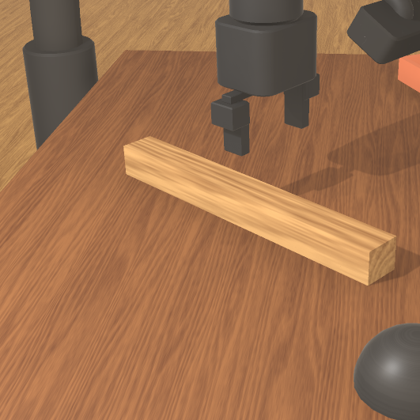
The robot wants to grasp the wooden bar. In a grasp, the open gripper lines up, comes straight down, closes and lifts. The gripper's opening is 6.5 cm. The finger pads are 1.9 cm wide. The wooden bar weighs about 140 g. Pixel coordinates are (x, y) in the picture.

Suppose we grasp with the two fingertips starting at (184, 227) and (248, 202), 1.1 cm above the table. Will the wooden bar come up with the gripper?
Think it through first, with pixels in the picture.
Way in: a finger hits the wooden bar at (242, 179).
Answer: No
